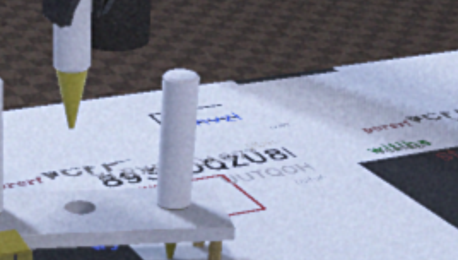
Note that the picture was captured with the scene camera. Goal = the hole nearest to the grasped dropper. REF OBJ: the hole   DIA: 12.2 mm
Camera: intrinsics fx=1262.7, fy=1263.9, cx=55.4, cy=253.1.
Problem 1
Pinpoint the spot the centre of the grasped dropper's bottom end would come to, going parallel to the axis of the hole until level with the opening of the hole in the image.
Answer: (69, 202)
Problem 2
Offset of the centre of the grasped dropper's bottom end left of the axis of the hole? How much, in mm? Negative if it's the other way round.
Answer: 4
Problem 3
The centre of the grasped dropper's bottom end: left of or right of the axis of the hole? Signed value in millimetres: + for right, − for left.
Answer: -4
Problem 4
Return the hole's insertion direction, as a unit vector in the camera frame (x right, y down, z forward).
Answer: [-0.01, 0.89, 0.46]
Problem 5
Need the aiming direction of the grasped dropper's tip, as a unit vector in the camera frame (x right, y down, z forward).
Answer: [0.00, 0.89, 0.45]
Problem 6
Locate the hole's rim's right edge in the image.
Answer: (96, 207)
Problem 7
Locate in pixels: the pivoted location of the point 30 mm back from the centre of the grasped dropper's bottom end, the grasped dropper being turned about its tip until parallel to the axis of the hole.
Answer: (73, 50)
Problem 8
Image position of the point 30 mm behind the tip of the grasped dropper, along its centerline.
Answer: (71, 50)
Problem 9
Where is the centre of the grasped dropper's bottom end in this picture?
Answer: (71, 128)
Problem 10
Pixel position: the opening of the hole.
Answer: (80, 207)
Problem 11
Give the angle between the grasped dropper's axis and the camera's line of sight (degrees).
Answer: 69 deg
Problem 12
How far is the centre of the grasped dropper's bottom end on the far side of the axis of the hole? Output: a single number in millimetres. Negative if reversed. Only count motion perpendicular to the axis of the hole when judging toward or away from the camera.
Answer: 4
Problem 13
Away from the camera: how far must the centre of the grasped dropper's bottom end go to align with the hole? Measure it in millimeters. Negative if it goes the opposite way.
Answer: -4
